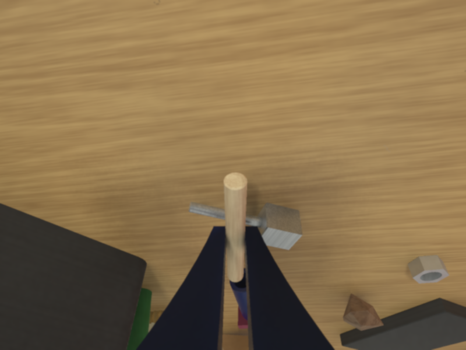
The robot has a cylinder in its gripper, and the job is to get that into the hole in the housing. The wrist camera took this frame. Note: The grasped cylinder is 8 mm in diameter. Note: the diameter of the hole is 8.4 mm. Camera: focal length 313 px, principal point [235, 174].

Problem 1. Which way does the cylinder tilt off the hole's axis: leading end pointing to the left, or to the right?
Left
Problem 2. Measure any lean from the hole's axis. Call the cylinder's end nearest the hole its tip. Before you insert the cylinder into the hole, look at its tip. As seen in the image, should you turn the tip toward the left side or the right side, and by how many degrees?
The right side, 9 degrees
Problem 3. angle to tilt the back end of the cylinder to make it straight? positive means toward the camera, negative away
-4°
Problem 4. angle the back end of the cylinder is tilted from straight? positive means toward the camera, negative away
+4°
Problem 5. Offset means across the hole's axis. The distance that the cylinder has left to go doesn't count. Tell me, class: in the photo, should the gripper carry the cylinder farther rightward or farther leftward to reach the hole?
It should carry it farther rightward.
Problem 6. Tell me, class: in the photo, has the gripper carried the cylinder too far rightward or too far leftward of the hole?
It has carried it too far leftward.
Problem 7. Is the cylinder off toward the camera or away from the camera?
away from the camera
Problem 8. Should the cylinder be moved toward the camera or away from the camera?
toward the camera
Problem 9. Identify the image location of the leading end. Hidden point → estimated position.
[235, 274]
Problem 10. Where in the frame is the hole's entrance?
[242, 279]
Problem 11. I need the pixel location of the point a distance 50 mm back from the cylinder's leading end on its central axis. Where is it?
[235, 217]
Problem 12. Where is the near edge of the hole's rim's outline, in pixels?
[244, 287]
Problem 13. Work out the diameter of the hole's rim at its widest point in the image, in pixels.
16 px
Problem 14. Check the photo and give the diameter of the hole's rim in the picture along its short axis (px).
15 px
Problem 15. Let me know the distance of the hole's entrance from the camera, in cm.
17.0 cm
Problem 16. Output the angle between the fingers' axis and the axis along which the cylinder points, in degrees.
65°
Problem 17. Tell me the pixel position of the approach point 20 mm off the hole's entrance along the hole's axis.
[236, 260]
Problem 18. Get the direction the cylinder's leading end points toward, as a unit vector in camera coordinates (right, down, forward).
[0.00, 0.68, 0.73]
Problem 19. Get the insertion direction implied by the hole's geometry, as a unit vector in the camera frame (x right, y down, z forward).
[0.16, 0.68, 0.71]
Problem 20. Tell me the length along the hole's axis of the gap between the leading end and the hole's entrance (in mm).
5 mm
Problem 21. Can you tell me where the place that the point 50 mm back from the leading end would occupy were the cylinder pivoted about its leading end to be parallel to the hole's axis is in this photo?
[214, 216]
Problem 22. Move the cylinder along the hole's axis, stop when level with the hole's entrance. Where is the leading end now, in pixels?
[236, 279]
